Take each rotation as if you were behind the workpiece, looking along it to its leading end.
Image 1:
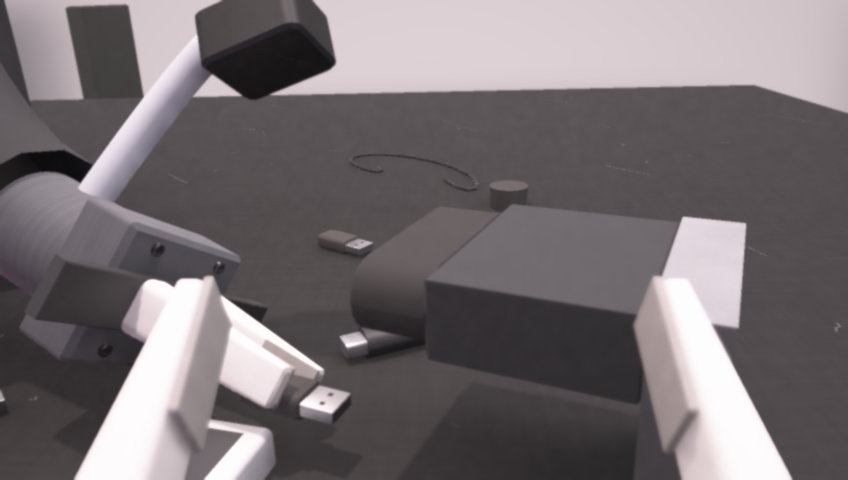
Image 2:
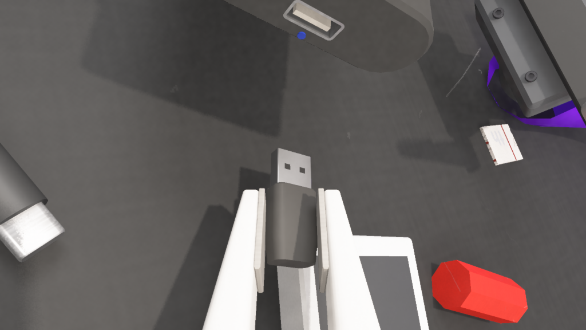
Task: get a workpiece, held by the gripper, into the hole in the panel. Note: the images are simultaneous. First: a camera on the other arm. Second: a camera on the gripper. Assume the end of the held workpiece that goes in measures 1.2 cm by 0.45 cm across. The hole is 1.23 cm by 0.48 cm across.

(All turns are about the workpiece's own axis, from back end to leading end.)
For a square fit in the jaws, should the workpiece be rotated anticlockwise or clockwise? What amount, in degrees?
31 degrees anticlockwise
